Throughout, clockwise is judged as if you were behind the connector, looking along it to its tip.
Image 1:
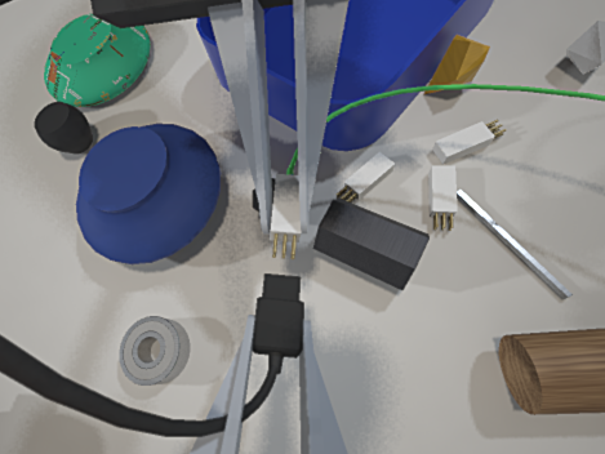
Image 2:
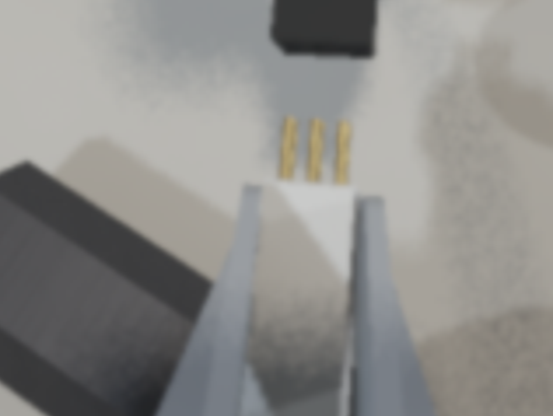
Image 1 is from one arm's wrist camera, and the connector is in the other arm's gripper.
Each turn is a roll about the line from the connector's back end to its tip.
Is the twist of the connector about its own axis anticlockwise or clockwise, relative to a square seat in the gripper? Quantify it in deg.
anticlockwise, 11 degrees
